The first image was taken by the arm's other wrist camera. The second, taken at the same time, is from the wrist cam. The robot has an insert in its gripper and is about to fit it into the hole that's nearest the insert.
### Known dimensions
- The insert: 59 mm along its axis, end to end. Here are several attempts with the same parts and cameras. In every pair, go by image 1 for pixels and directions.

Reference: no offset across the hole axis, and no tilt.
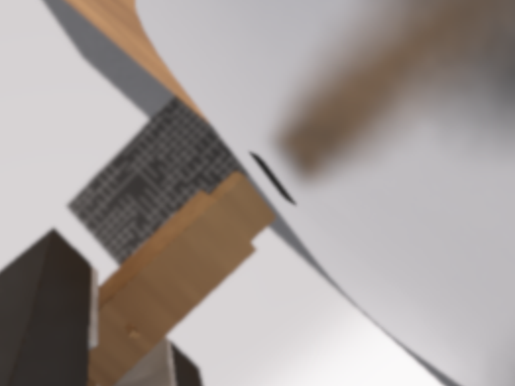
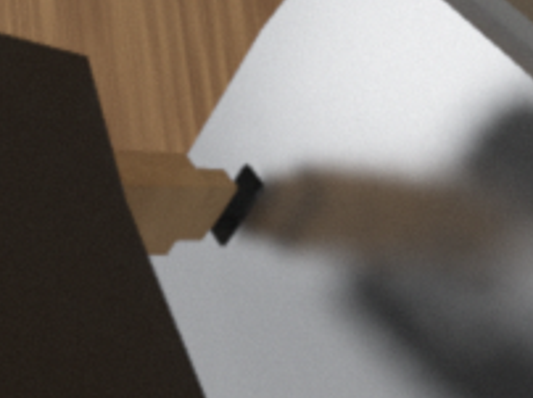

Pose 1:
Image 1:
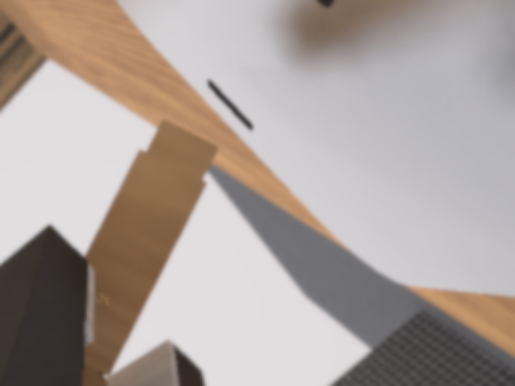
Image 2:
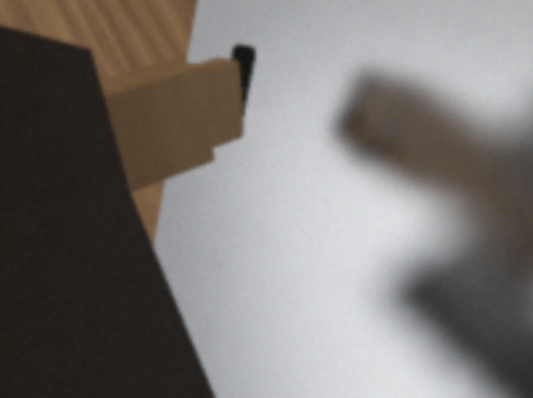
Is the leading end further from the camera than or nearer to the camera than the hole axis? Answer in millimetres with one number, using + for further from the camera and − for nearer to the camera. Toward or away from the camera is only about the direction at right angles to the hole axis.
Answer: -11.1
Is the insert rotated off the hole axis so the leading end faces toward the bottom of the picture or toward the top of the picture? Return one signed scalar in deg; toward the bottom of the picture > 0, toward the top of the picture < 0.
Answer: -19
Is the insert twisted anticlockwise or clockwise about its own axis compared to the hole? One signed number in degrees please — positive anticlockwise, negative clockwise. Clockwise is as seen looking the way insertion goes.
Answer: 0
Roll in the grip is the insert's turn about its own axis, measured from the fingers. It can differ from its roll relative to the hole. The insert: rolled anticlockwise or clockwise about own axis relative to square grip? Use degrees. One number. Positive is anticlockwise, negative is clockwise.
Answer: 30
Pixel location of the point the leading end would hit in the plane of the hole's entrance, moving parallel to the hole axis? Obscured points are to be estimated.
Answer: x=237, y=88

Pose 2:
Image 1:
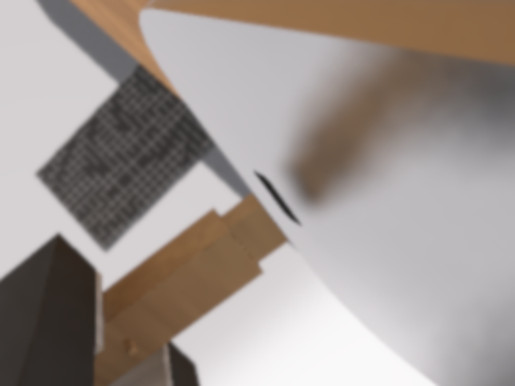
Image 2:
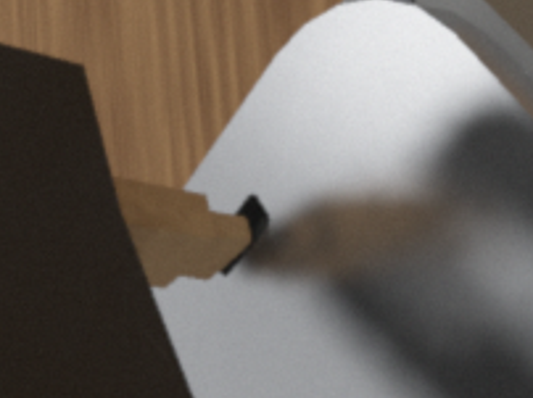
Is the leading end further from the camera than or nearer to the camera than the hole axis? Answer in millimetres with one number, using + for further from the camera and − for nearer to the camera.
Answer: -1.6
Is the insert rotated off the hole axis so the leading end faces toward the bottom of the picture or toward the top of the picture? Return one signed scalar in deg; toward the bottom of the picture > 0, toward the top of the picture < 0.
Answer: 7
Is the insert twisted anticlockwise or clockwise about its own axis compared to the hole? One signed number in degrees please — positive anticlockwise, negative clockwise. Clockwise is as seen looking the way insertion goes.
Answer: -9
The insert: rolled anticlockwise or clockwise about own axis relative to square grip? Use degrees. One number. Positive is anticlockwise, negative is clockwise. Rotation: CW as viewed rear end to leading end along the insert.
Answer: -13
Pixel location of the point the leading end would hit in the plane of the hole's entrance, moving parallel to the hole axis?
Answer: x=285, y=203
